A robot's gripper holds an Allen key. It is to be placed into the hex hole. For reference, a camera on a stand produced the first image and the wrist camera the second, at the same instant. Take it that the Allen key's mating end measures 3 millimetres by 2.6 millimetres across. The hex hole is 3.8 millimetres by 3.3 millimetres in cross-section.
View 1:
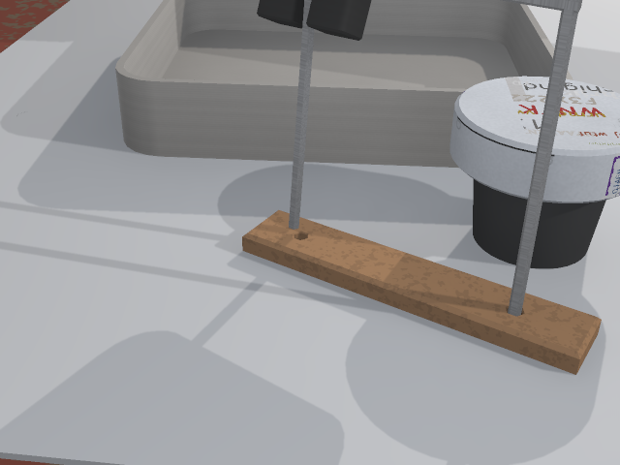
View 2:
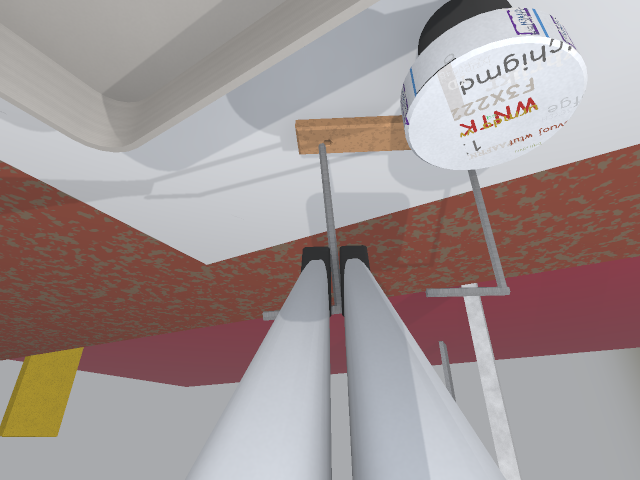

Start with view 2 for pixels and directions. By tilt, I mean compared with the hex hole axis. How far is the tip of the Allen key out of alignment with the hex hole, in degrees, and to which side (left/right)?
4 degrees, left
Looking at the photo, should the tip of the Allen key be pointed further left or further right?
It should be pointed further right.
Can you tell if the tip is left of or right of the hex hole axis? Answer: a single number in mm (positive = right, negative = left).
-2
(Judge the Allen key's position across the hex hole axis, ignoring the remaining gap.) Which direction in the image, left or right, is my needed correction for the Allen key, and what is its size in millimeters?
Right, 2 mm
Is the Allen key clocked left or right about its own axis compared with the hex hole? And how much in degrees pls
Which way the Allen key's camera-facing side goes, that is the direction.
Hard to tell from this view: somewhere between 12° left and 16° right. I'd look again from closer, or from another side.
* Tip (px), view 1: (293, 226)
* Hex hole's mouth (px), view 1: (300, 235)
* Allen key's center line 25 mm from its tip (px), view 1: (300, 138)
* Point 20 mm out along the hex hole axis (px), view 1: (301, 164)
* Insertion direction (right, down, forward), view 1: [-0.02, 0.85, 0.52]
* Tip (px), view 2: (321, 145)
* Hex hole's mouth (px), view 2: (327, 143)
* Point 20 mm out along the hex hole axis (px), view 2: (328, 180)
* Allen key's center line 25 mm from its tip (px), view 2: (327, 193)
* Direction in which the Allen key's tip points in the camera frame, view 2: [-0.08, -0.87, 0.49]
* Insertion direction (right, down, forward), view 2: [-0.01, -0.87, 0.48]
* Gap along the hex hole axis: 2 mm
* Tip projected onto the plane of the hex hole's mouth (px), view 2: (321, 142)
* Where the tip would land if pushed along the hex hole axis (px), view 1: (293, 231)
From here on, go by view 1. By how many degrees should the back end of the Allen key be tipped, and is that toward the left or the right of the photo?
3°, toward the left.
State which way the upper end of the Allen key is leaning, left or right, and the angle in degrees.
Right, 3 degrees
